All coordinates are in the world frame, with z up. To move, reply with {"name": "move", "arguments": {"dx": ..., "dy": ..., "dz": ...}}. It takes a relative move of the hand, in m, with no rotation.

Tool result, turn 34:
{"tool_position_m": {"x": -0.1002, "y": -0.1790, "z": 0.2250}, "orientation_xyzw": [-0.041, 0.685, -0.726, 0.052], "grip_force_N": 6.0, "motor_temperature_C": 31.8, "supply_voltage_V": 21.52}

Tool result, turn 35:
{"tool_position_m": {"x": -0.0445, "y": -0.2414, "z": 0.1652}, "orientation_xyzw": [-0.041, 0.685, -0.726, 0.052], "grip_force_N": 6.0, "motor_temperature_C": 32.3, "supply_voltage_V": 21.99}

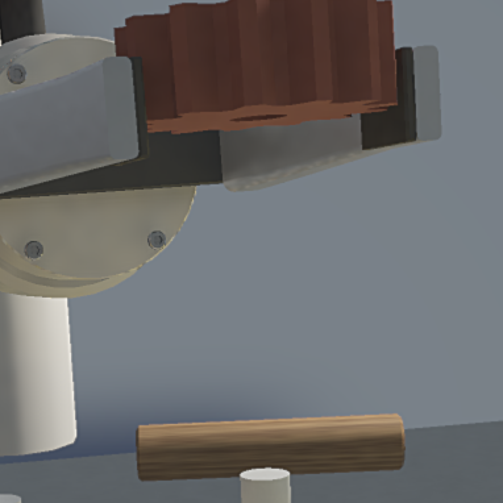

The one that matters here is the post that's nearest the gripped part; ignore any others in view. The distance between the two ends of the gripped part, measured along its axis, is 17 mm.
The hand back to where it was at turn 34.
{"name": "move", "arguments": {"dx": -0.0557, "dy": 0.0624, "dz": 0.0598}}
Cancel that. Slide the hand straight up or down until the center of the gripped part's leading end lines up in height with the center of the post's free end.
{"name": "move", "arguments": {"dx": 0.0000, "dy": 0.0000, "dz": -0.0663}}
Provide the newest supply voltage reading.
21.99 V
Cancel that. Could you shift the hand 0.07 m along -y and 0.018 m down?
{"name": "move", "arguments": {"dx": 0.0000, "dy": -0.0700, "dz": -0.0180}}
